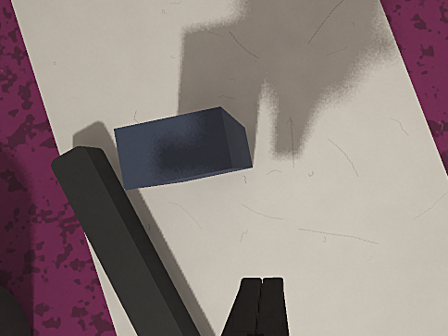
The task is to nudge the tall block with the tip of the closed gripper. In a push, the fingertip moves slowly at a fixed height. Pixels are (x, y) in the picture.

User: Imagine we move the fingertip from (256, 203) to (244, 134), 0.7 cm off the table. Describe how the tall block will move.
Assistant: It slides, and turns counterclockwise by about 50° (seen from above).
